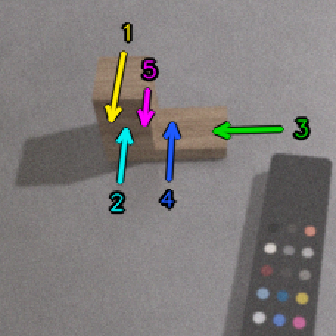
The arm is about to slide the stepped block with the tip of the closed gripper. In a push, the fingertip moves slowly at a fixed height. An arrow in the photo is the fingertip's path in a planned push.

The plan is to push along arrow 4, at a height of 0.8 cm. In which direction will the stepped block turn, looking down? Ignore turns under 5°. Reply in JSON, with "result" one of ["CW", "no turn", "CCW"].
{"result": "CCW"}
